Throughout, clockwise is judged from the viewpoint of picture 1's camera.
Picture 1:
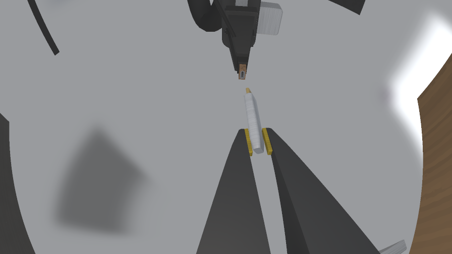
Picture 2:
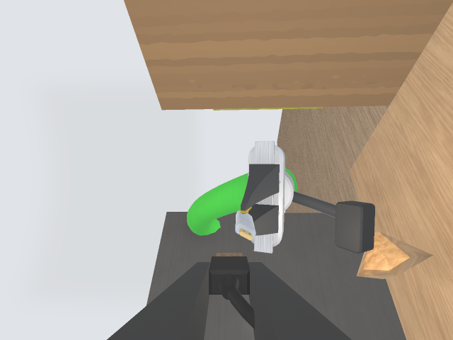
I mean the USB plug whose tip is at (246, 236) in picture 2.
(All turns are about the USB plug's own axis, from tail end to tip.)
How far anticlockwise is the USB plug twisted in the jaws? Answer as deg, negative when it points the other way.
27.3
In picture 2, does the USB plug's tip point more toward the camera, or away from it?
toward
